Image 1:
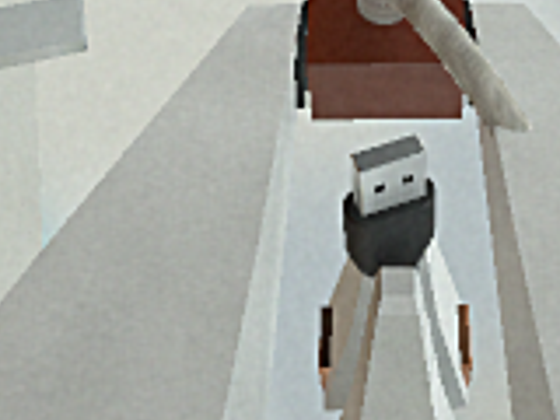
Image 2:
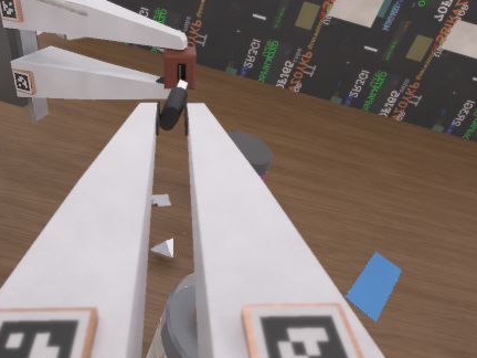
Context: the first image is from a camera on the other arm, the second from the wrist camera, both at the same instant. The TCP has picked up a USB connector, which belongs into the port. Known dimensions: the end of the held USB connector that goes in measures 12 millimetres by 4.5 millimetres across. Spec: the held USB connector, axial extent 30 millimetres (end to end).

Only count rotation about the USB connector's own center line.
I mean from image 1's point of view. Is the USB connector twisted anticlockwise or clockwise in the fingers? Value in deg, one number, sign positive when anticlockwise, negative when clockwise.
21

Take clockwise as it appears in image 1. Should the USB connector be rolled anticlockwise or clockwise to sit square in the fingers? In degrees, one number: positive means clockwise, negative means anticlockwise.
21

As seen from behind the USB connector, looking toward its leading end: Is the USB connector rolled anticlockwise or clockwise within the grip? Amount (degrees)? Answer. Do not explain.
21° clockwise
